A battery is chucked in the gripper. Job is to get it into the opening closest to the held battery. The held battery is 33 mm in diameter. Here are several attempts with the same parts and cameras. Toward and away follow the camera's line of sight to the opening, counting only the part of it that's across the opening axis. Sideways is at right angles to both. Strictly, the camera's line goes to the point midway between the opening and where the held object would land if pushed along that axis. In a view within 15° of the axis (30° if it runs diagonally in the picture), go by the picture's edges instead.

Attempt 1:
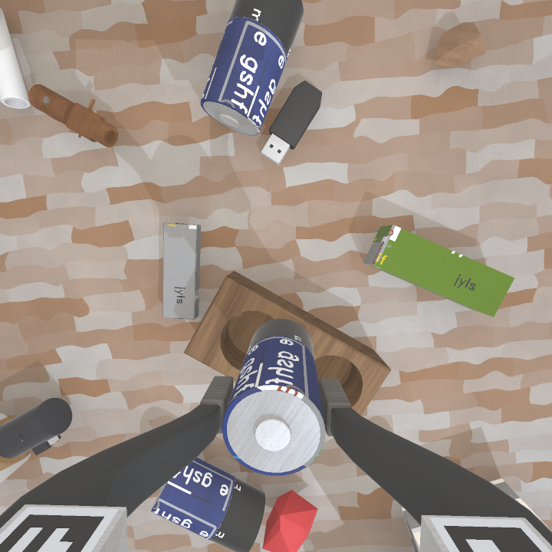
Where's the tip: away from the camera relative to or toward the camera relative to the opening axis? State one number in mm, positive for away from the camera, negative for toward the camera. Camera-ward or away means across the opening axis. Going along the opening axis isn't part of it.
0.7
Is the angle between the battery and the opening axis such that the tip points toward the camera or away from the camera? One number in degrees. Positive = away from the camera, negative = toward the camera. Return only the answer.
-4

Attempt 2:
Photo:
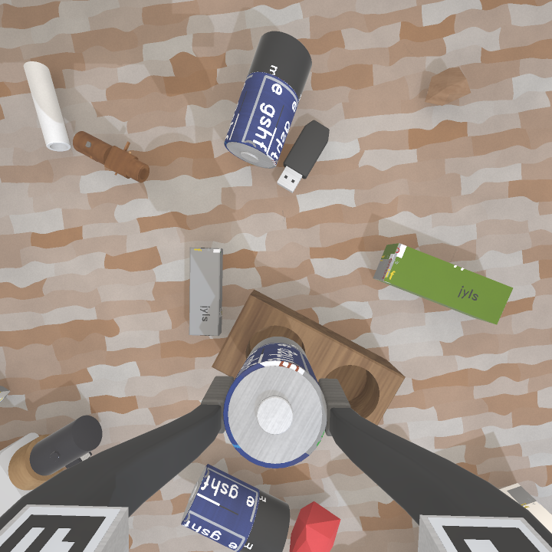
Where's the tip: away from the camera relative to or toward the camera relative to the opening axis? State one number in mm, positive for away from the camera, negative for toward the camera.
2.3
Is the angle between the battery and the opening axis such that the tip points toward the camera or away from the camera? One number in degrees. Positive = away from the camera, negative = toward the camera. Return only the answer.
8

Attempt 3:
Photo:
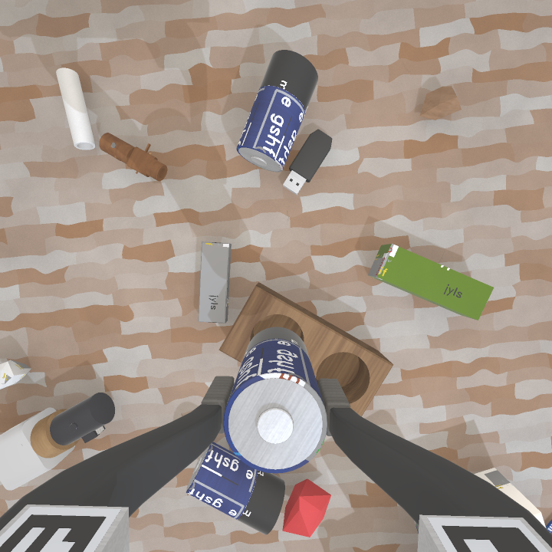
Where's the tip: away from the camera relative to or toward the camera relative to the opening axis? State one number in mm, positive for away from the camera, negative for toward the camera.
0.0
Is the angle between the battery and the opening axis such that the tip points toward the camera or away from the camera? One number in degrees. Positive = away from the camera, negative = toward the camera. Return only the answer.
0

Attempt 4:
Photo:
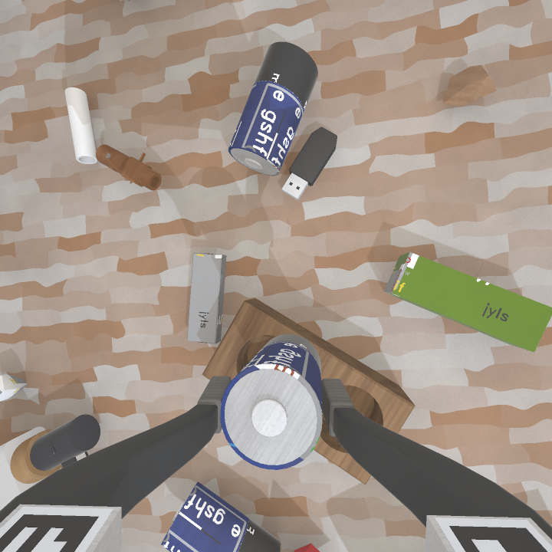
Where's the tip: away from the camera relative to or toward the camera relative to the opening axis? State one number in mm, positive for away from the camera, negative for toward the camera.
-6.9
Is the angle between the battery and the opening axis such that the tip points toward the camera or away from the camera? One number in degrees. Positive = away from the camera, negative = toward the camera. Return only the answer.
1

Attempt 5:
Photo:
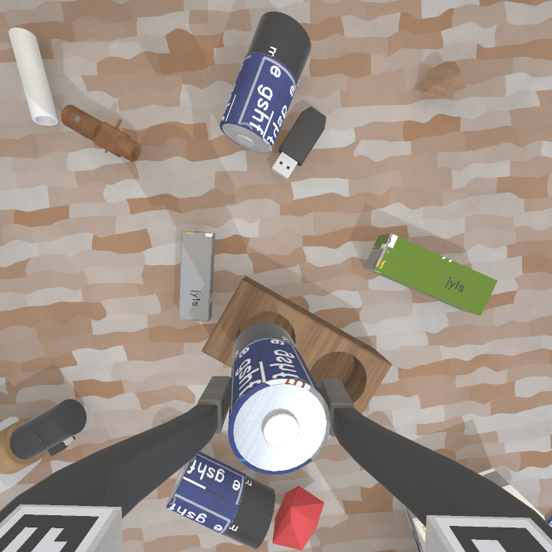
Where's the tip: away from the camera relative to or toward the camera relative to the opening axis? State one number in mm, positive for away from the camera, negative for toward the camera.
2.3
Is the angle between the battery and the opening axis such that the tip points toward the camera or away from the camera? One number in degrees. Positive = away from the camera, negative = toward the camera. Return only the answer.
-3

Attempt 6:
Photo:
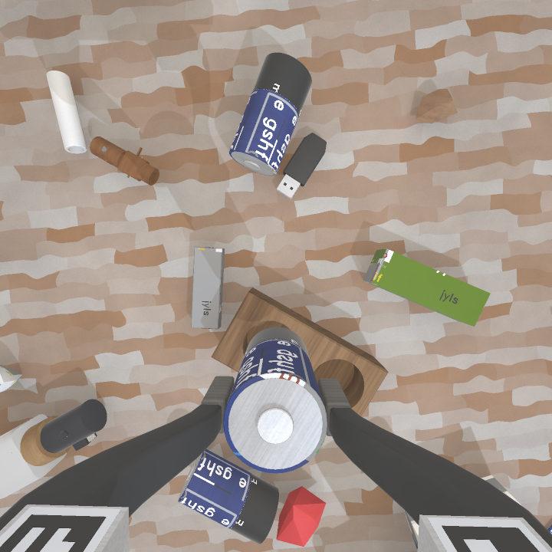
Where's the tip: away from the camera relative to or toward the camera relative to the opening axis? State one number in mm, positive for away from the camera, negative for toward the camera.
-3.8
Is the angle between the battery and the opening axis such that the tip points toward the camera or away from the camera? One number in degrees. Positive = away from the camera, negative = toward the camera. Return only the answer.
0

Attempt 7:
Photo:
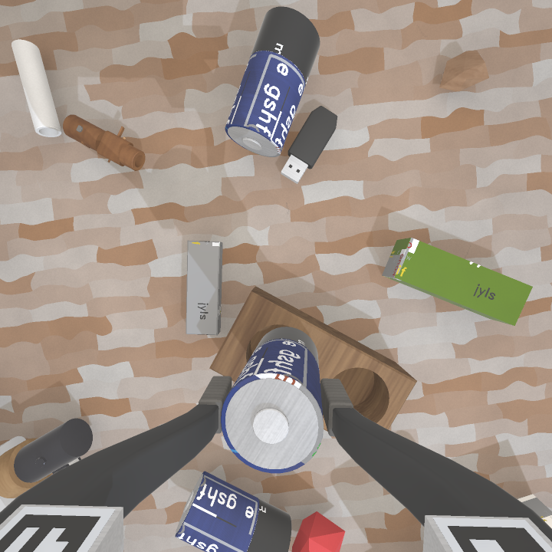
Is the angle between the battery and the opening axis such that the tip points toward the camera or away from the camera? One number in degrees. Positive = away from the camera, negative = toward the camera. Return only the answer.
0

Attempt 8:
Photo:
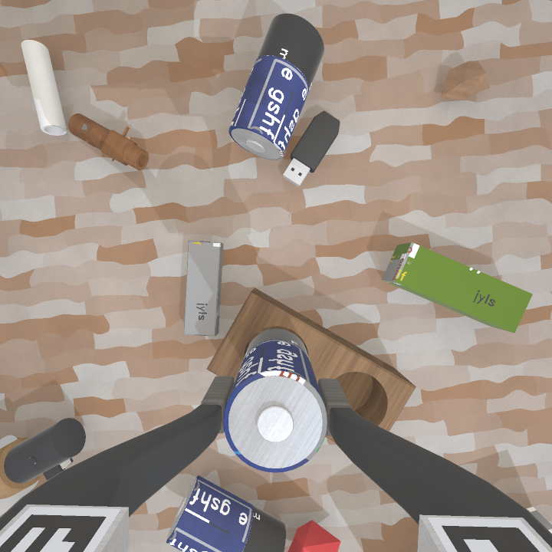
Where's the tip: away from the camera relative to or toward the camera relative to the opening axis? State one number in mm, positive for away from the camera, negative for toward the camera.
0.4
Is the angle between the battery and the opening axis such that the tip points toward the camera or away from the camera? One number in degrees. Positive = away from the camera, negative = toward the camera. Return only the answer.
0
